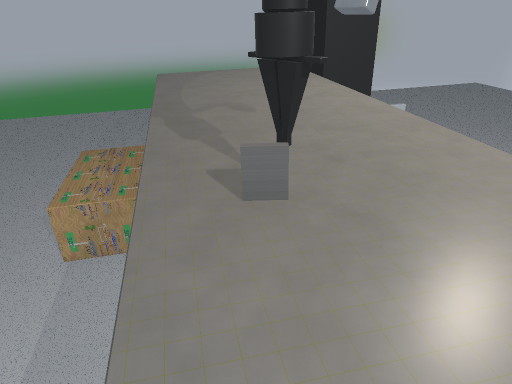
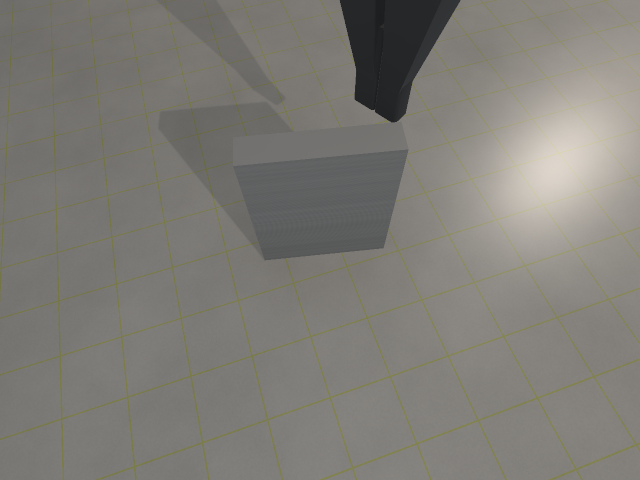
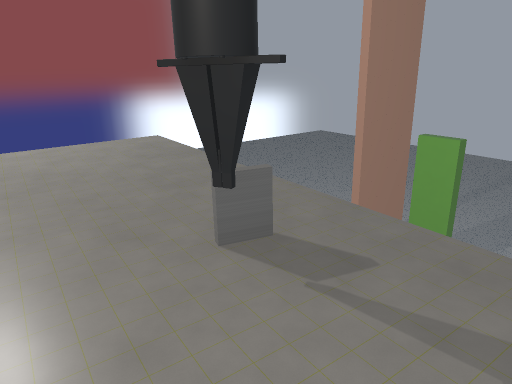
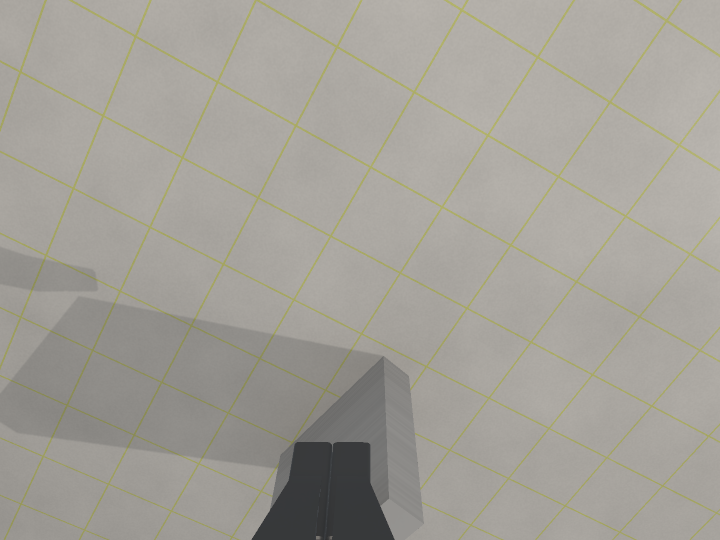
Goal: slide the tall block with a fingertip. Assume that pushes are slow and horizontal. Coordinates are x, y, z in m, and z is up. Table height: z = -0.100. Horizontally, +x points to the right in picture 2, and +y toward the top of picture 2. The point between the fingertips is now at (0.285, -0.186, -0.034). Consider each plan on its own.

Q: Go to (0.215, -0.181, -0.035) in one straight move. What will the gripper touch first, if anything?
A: Nothing

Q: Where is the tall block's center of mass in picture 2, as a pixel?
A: (321, 202)

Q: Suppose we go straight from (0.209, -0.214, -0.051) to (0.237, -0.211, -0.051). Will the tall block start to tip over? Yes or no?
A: No
